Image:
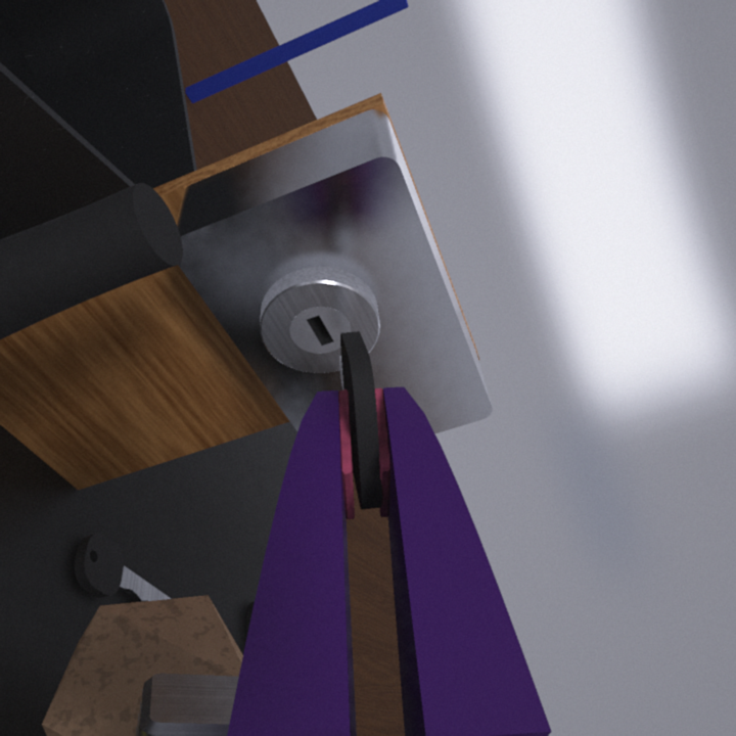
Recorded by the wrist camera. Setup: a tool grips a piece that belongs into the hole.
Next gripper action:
Swing the piece's back end 3° to the left and 26° away from the viewer, pivoting on its tip. Turn it 20° anticlockwise, as seen from its back end. Move the piece 5 mm to the left and 4 mm toward the viewer. Then guide it straight in.
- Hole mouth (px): [320, 330]
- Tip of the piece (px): [344, 364]
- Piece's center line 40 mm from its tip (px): [364, 433]
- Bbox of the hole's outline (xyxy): [306, 314, 334, 345]
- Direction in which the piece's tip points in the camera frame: [-0.11, -0.31, 0.95]
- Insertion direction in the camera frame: [-0.07, -0.69, 0.72]
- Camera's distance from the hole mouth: 15.7 cm
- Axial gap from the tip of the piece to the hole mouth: 7 mm
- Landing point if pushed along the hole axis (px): [343, 342]
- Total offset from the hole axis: 7 mm
